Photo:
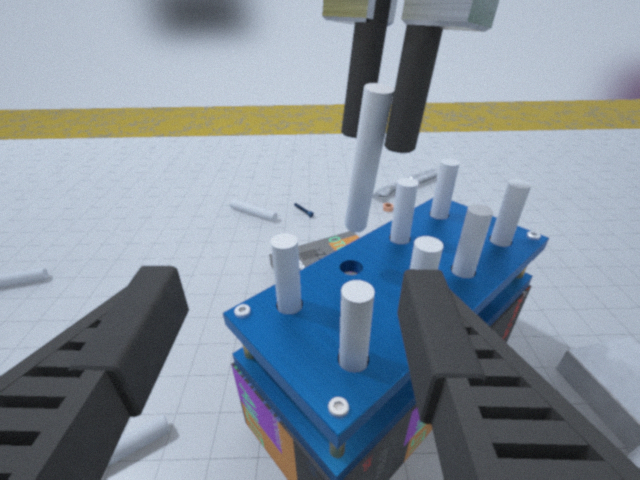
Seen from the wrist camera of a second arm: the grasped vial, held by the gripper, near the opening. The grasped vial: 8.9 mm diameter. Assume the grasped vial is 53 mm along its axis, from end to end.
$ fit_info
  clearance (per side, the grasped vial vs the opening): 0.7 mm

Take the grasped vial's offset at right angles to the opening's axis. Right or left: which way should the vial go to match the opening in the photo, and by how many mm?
Left, 1 mm
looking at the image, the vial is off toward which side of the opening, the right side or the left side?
the right side
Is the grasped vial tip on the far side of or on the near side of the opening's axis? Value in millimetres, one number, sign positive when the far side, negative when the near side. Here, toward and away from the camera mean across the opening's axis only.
+1
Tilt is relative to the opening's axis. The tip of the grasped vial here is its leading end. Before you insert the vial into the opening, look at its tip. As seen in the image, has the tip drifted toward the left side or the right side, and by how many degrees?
The left side, 5 degrees
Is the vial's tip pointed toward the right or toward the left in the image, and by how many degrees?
Toward the left, 5°
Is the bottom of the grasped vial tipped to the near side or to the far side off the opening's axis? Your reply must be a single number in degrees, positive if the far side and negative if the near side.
+6
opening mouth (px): (351, 267)
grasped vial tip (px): (355, 226)
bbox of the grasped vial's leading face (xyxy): [345, 219, 365, 232]
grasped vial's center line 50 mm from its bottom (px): (377, 97)
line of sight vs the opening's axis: 52°
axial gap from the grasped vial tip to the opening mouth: 20 mm
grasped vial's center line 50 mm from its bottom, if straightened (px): (362, 91)
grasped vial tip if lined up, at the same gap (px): (353, 227)
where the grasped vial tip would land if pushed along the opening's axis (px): (353, 266)
